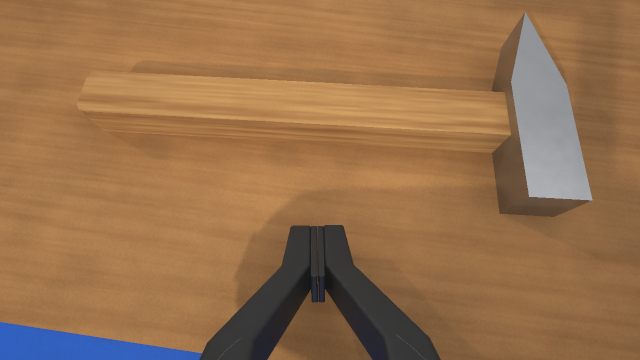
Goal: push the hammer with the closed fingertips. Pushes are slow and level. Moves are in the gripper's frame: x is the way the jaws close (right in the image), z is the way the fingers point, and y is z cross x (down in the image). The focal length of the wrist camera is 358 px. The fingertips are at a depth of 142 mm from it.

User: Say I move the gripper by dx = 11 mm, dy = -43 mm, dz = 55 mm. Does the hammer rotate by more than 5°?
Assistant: Yes

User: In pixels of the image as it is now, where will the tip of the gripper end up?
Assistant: (338, 89)

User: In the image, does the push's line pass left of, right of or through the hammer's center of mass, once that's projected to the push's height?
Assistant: Left of it

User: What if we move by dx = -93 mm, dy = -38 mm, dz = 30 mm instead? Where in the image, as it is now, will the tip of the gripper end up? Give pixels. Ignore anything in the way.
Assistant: (90, 124)

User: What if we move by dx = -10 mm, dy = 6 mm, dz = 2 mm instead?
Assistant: (293, 246)

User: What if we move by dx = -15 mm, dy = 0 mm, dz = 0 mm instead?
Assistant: (279, 239)
